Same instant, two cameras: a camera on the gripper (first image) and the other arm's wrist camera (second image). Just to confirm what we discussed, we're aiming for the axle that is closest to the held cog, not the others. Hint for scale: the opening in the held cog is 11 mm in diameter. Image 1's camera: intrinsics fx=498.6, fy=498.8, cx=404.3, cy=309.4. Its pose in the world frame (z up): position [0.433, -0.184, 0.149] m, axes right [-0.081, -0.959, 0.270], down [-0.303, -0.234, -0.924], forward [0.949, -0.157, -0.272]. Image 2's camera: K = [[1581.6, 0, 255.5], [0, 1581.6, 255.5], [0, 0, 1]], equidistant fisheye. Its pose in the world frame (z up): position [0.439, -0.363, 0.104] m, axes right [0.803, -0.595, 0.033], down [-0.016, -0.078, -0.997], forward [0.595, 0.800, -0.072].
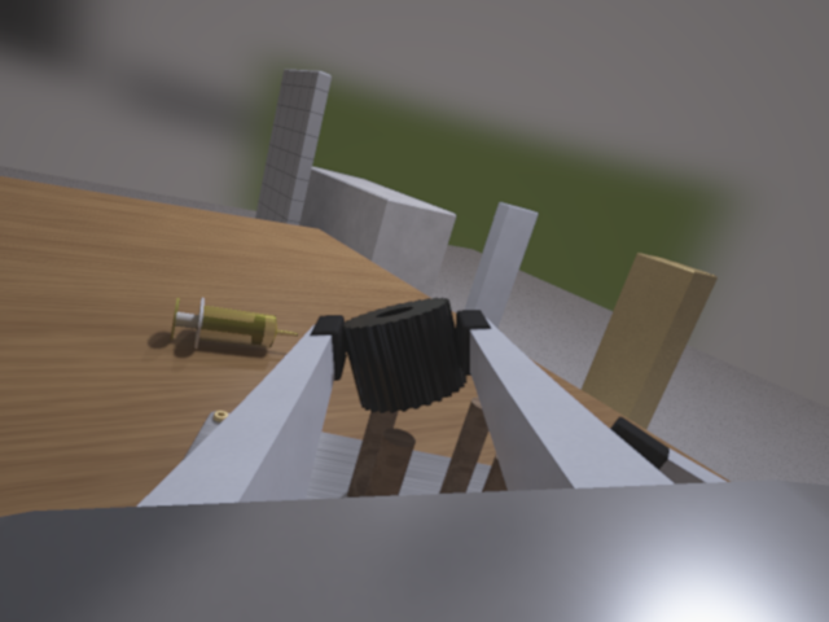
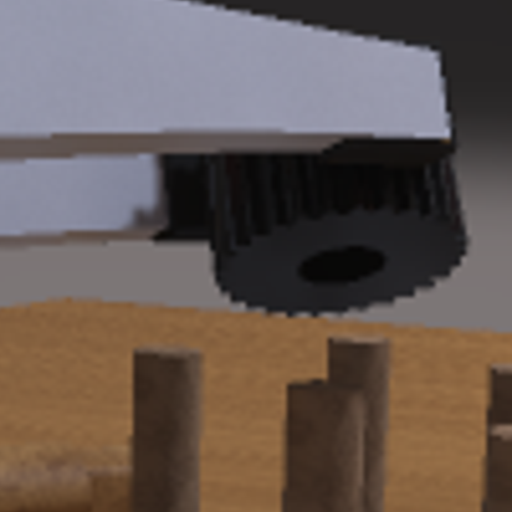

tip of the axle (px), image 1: (399, 437)
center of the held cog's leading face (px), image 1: (413, 390)
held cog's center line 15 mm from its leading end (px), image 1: (401, 341)
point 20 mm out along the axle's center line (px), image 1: (418, 376)
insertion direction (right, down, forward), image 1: [-0.27, 0.92, 0.27]
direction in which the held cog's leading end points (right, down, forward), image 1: [0.23, 0.96, 0.15]
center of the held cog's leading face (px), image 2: (342, 266)
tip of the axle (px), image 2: (326, 386)
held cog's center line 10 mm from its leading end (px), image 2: (331, 193)
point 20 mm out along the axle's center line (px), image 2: (332, 223)
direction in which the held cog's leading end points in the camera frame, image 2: [0.11, 0.90, -0.41]
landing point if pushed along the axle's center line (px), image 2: (337, 385)
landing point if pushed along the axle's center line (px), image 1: (399, 434)

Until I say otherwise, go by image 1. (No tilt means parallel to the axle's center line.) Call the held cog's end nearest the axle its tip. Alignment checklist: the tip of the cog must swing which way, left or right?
left

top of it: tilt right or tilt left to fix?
right

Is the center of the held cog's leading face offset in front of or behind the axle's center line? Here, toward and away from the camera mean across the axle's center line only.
behind

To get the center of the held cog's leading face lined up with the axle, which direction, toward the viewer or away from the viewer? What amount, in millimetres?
1.6 mm toward

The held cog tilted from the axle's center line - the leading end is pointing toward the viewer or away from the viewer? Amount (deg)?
4 degrees toward

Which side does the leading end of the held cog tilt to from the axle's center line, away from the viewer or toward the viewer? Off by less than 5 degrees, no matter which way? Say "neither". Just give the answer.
neither
